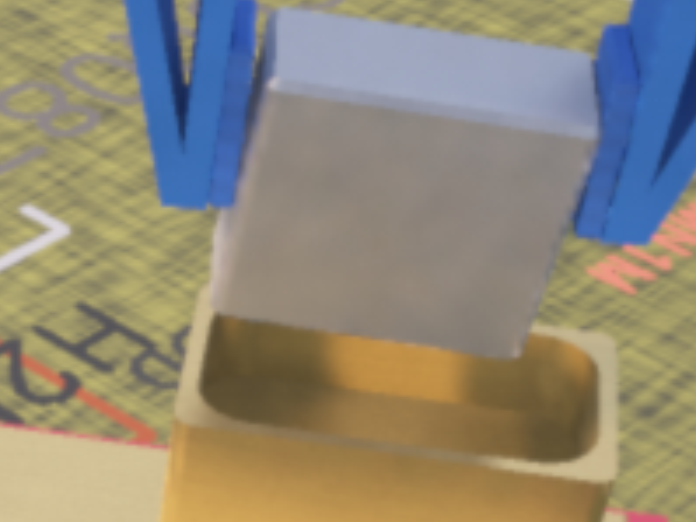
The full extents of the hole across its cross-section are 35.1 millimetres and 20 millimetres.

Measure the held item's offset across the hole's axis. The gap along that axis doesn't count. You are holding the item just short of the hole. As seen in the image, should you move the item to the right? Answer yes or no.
Yes

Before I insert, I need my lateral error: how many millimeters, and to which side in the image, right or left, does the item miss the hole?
4.4 mm, left

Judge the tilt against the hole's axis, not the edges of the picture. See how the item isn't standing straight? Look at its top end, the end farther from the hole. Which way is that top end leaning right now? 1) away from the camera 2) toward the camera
2

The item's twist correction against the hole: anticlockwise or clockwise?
The twist correction is clockwise.

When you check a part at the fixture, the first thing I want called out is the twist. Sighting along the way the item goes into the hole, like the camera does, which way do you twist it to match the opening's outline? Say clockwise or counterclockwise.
clockwise

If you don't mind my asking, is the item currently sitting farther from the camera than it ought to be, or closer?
farther

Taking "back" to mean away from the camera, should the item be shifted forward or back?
forward

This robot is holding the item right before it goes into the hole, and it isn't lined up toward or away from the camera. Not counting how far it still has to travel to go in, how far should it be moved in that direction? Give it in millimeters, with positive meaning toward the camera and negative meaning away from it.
+1.4 mm

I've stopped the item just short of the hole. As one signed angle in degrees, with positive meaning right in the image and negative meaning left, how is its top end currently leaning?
5.1°

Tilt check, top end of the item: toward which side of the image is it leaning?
Right
